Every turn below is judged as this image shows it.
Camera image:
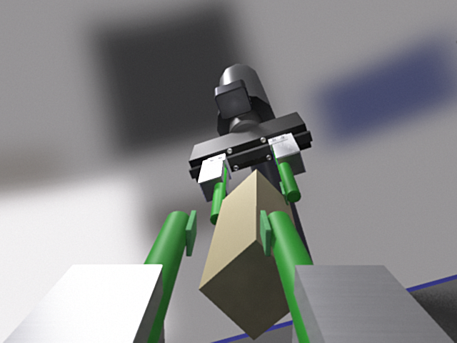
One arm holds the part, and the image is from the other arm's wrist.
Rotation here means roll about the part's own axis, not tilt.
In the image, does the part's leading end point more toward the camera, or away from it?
toward

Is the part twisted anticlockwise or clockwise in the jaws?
anticlockwise
